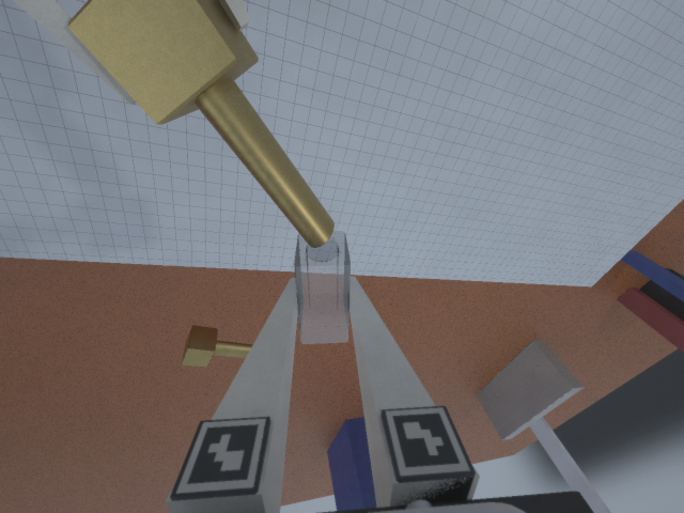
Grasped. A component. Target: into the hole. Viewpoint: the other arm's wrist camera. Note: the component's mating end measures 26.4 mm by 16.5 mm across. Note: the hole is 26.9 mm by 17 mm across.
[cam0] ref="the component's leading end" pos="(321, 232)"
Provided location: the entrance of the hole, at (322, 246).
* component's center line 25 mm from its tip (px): (292, 194)
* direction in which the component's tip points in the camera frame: [0.52, 0.69, 0.50]
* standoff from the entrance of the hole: 5.6 mm
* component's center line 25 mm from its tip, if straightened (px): (320, 185)
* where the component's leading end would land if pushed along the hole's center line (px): (321, 242)
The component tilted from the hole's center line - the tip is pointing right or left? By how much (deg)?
32° right
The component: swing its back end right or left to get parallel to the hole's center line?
right
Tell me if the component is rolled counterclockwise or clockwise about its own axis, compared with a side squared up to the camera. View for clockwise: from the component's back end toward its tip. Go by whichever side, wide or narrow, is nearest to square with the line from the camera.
clockwise
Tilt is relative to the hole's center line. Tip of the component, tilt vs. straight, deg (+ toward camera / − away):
-3°
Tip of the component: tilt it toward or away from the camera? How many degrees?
Toward, 3°
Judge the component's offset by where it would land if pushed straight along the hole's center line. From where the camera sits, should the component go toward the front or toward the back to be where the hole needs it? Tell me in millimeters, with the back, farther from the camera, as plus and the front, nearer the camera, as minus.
-4.7 mm
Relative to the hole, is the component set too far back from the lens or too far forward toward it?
Too far back from the lens, 4.7 mm.
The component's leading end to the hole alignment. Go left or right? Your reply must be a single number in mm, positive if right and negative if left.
0.1
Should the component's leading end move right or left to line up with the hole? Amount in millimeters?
0.1 mm right
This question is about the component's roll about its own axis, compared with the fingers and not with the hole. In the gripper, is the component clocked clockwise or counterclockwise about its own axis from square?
clockwise
